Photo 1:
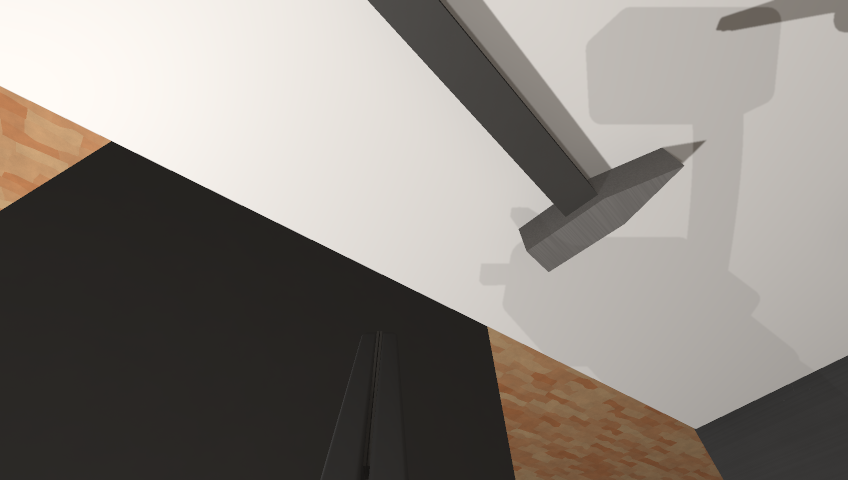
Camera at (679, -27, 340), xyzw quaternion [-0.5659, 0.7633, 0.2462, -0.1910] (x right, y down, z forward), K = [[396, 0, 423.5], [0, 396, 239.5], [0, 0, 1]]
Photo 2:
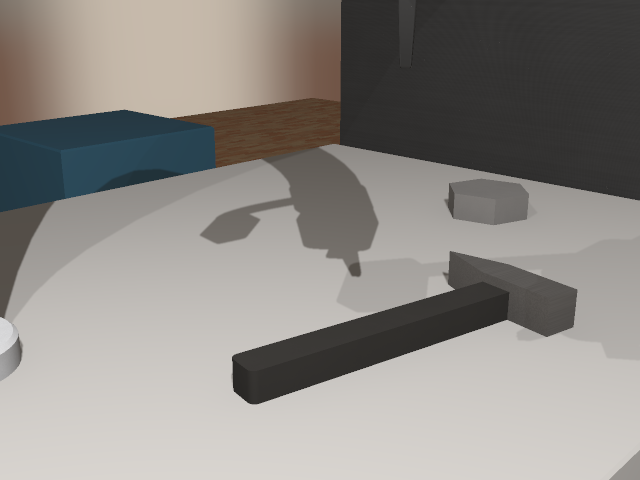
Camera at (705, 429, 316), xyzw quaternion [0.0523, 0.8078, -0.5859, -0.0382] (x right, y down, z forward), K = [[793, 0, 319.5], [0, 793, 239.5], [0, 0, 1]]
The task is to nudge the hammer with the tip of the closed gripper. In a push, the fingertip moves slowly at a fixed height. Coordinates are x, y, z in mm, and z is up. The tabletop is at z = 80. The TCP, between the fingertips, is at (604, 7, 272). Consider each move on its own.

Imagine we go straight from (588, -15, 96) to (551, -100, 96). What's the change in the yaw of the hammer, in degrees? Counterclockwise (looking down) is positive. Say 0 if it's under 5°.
-38

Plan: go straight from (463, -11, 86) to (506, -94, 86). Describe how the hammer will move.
It slides along with almost no turn.

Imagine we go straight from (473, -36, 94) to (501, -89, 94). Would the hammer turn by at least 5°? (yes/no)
no
